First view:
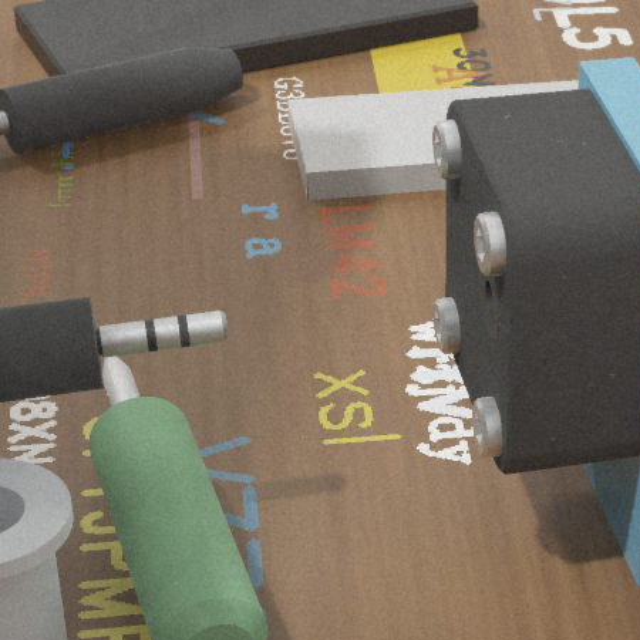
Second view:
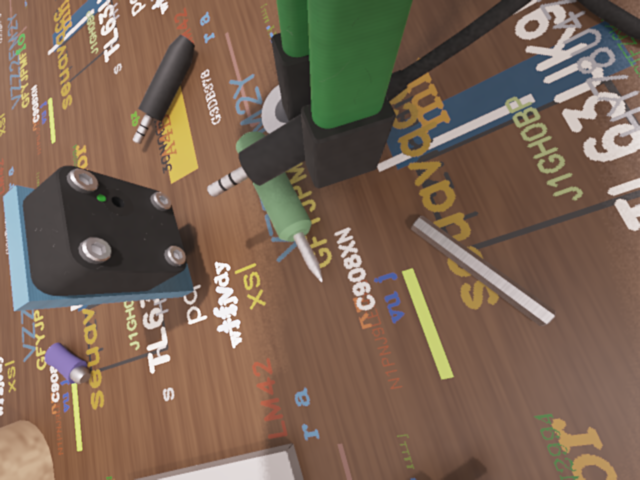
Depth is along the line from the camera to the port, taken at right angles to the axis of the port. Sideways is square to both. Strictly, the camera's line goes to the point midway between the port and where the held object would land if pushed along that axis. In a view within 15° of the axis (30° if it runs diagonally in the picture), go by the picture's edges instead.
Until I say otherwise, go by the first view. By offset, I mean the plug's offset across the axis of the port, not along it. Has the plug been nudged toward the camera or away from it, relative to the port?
Away from it
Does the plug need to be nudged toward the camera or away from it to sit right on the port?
Toward it
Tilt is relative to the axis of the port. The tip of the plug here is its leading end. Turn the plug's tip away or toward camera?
away
